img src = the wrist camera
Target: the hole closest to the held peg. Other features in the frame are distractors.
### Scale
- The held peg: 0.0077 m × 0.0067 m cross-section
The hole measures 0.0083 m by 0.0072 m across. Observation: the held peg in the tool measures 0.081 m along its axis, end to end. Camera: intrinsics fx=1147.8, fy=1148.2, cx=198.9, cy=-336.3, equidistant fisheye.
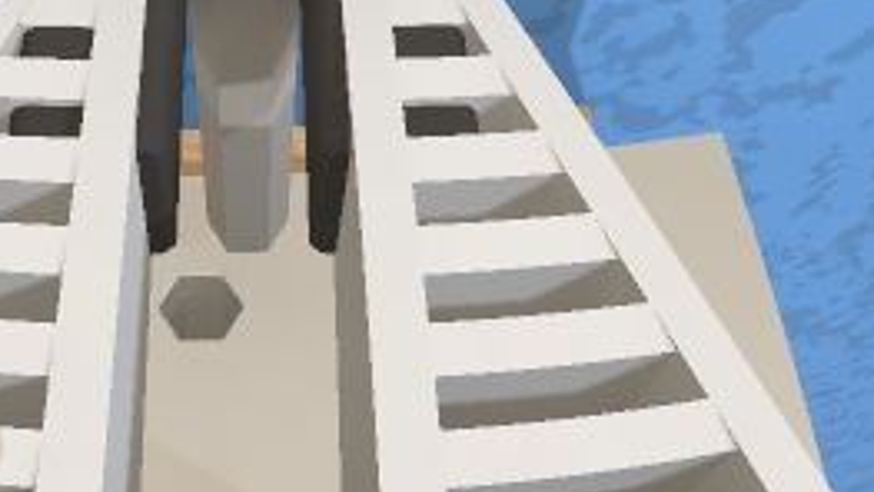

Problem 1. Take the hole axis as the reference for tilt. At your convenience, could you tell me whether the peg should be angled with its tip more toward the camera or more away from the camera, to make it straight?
Toward
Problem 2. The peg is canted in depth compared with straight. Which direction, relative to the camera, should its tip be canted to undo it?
Toward the camera
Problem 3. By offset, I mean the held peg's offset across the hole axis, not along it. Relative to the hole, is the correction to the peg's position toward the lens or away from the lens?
Toward the lens
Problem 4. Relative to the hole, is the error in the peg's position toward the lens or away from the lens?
Away from the lens
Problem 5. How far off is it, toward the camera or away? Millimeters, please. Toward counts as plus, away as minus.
-6 mm
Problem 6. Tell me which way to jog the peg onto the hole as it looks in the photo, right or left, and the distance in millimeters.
Left, 5 millimeters
